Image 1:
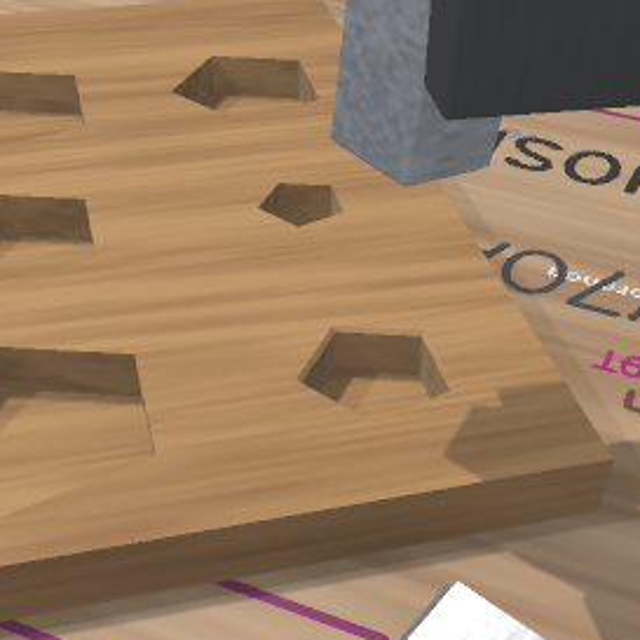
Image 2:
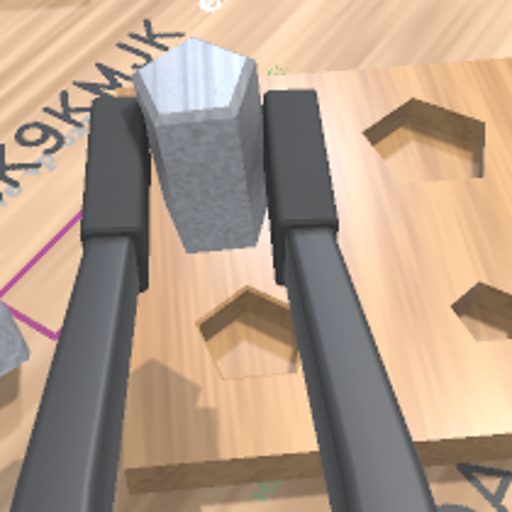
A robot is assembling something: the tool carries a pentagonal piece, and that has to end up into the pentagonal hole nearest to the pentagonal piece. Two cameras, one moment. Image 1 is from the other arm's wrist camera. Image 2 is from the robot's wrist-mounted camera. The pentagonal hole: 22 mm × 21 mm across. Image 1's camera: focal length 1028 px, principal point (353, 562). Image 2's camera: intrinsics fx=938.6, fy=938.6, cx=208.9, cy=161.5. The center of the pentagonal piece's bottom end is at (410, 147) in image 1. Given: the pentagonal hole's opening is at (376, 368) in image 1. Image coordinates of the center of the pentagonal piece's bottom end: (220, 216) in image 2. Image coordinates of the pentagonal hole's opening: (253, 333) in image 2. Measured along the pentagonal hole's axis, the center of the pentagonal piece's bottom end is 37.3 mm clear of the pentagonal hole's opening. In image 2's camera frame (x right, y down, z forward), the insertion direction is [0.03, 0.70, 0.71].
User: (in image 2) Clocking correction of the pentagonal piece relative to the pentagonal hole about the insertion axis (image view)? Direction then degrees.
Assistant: CCW 3 deg
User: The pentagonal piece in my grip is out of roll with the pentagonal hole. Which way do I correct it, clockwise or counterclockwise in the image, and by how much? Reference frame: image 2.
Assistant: Counterclockwise, by 3°.
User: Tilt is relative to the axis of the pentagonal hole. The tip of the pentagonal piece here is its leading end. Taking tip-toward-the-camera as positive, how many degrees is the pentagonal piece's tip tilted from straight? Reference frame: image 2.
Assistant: -5 degrees
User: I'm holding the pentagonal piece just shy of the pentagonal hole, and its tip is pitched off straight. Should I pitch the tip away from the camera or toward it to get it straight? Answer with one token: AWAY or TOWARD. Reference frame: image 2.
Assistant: TOWARD
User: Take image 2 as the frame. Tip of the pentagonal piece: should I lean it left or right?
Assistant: Left.
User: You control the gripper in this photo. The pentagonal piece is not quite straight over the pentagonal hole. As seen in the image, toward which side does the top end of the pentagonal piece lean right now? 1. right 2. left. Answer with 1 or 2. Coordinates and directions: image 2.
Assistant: 2
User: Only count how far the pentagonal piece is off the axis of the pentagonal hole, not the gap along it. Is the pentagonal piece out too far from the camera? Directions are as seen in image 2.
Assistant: No
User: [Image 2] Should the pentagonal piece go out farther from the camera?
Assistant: Yes
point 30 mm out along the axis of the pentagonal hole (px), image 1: (387, 180)
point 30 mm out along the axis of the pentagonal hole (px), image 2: (254, 238)
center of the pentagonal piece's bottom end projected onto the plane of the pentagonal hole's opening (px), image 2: (223, 339)
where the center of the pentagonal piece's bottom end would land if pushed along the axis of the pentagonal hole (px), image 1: (392, 392)
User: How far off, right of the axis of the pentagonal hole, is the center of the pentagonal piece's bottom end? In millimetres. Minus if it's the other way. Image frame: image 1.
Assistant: 2.6
